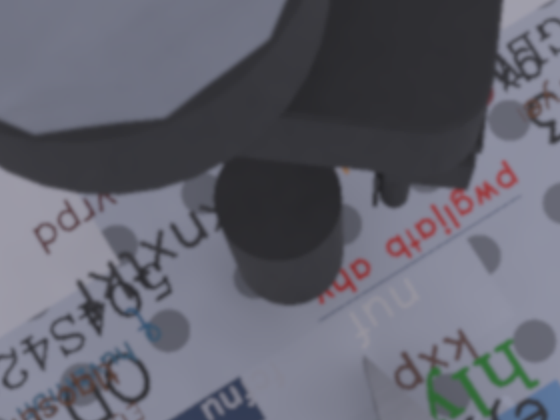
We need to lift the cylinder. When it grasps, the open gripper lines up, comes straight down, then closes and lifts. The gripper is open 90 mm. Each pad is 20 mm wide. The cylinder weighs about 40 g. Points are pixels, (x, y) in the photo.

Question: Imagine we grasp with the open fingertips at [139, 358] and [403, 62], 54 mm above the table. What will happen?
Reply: It's held firmly, and lifts cleanly.
